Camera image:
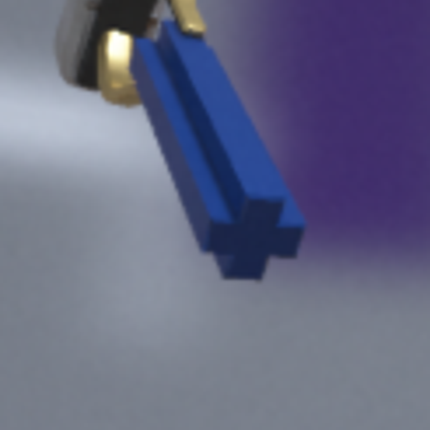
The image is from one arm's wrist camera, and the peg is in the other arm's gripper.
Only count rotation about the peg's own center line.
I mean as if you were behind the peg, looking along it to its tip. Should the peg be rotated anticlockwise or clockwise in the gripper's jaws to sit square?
Anticlockwise
